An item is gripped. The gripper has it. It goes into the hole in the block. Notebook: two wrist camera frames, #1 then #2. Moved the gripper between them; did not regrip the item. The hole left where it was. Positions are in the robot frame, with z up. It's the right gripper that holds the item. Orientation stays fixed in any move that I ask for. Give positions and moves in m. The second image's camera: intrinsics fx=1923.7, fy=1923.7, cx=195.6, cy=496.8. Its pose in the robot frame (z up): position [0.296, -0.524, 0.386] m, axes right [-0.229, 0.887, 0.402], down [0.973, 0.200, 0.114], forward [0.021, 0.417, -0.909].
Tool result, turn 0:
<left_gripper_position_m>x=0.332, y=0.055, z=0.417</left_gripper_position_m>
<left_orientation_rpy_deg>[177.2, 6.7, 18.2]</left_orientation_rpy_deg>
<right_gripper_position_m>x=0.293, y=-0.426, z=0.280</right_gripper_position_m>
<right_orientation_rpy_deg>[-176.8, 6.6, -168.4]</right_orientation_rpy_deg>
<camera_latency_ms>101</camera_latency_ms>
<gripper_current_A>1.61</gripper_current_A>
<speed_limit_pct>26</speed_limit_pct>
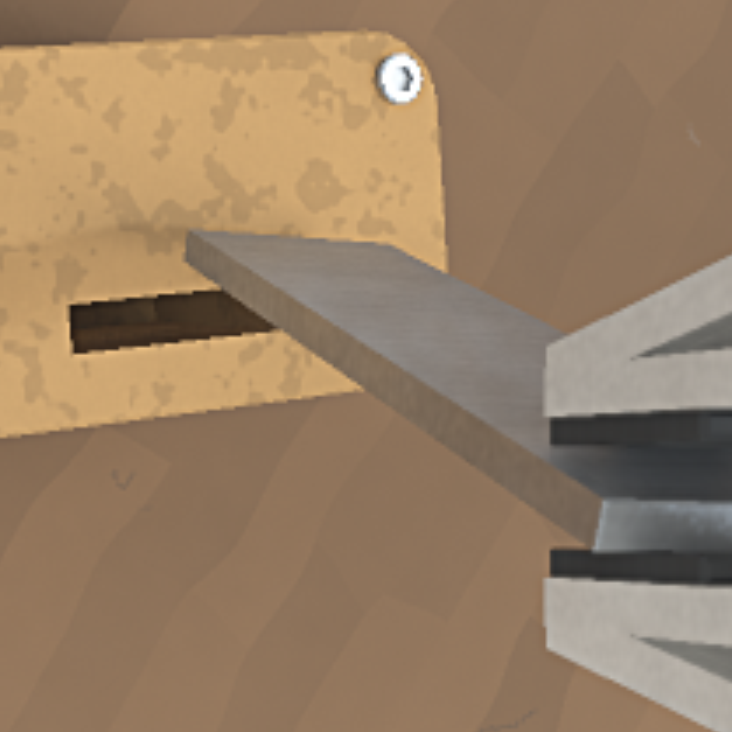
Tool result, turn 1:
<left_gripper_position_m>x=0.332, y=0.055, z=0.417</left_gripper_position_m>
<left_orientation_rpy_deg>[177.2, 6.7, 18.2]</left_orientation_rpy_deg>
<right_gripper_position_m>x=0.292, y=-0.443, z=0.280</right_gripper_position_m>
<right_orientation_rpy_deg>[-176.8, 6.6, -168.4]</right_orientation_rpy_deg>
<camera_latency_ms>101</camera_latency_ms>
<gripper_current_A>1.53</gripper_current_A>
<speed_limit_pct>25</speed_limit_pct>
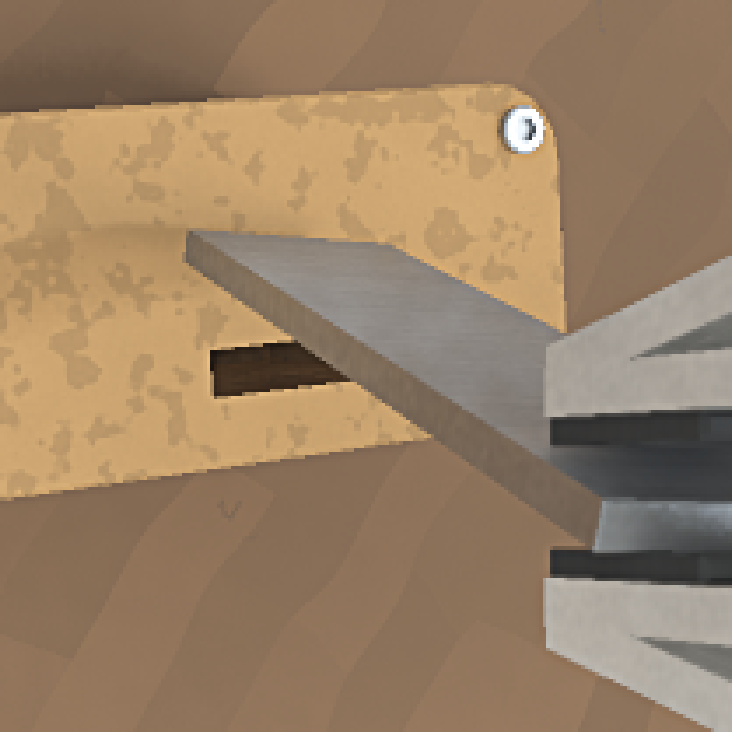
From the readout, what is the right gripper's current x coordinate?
0.292 m
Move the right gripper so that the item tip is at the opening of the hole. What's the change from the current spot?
x=0.010, y=0.010, z=-0.008
